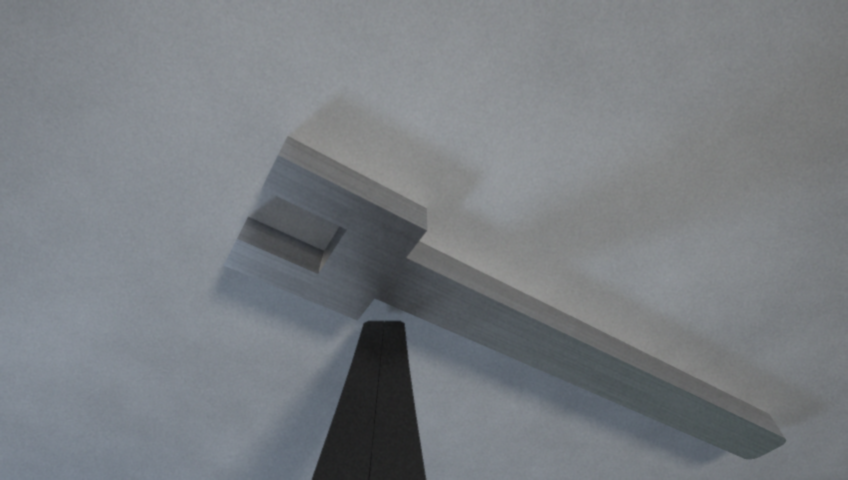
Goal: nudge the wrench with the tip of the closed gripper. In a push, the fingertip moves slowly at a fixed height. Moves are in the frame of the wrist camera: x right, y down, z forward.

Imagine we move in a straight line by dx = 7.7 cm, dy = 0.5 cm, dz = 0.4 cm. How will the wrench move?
It slides along with almost no turn.

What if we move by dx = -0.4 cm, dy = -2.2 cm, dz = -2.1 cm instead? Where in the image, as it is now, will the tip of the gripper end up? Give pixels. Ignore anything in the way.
[362, 254]

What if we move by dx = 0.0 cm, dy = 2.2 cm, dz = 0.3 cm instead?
[385, 394]

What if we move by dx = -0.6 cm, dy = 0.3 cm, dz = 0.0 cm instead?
[364, 333]
